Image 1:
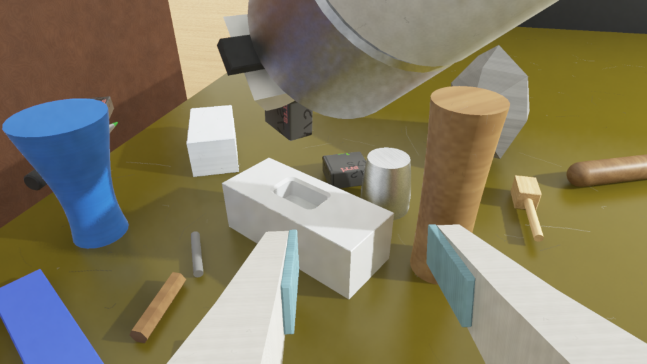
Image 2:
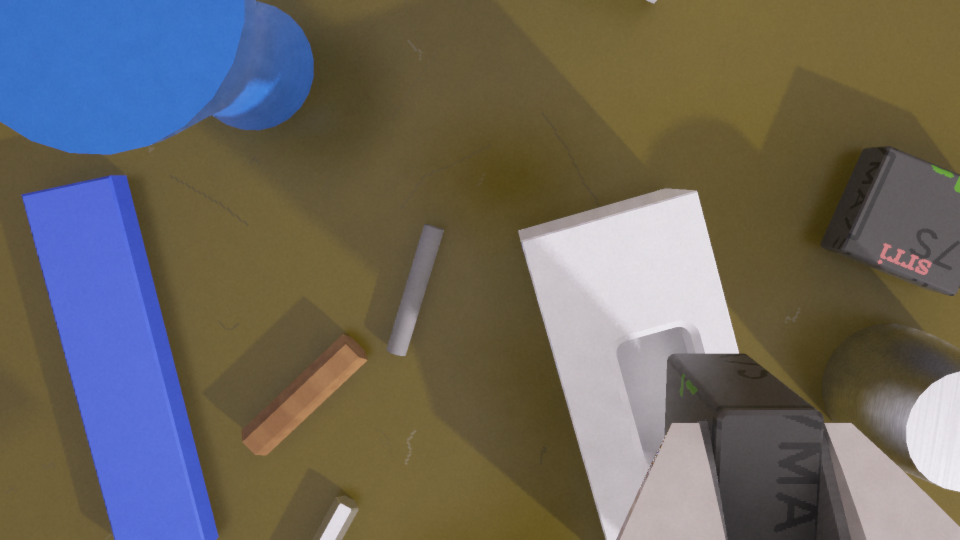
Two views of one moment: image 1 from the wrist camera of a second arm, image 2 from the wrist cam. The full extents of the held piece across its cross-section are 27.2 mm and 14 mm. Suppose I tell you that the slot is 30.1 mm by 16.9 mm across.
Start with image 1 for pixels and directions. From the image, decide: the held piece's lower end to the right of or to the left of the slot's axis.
left
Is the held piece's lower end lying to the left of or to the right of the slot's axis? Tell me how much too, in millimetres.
left, 4.9 mm
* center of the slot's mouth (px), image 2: [669, 400]
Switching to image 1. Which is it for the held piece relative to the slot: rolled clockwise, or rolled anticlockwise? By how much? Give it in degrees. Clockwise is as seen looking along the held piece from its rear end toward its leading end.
clockwise, 16 degrees
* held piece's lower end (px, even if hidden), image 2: [705, 430]
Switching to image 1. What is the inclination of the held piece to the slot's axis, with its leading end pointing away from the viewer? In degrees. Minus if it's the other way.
1
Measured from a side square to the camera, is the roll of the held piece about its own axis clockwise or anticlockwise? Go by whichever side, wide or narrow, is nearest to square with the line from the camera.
anticlockwise
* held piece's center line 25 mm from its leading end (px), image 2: [754, 494]
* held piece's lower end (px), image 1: [288, 128]
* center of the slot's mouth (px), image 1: [300, 192]
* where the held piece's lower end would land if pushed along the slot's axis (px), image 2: [660, 373]
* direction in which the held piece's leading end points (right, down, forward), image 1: [-0.03, 0.83, 0.56]
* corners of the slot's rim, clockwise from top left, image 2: [614, 346], [689, 325], [723, 453], [649, 473]
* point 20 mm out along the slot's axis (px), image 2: [690, 429]
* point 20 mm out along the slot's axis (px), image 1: [298, 162]
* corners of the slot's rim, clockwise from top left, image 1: [271, 189], [290, 177], [329, 195], [310, 208]
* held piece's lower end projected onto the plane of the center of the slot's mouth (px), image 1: [291, 188]
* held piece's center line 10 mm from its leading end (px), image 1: [287, 110]
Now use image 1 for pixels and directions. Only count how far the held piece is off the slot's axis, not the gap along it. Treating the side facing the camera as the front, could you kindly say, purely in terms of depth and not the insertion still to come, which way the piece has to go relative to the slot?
Toward the front
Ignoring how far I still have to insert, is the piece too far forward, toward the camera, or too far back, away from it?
It's too far back.
